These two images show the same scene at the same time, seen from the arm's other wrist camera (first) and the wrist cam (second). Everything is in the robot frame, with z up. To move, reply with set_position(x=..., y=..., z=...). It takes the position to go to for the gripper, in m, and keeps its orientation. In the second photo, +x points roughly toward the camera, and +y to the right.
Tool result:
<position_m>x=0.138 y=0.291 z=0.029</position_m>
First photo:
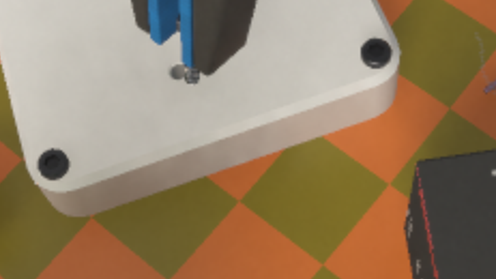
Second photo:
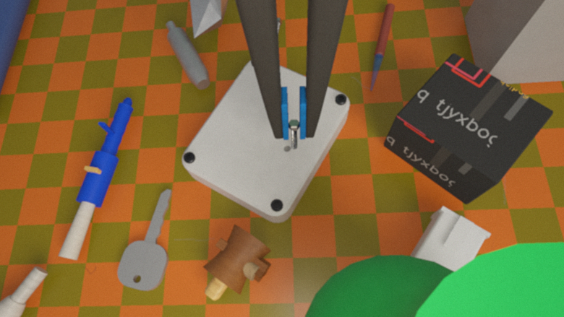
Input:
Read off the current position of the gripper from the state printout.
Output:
x=0.138 y=0.291 z=0.029

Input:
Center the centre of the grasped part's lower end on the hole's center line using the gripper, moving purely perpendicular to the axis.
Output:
set_position(x=0.138, y=0.287, z=0.029)

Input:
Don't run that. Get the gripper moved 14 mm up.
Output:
set_position(x=0.138, y=0.291, z=0.043)
